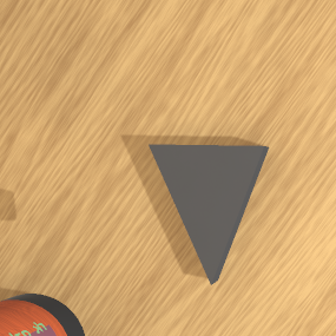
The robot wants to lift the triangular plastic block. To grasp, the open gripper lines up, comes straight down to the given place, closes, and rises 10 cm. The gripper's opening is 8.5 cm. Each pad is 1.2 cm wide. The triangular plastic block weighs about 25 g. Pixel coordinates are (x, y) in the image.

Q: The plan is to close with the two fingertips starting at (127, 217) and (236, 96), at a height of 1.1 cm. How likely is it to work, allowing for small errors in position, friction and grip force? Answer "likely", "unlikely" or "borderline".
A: borderline
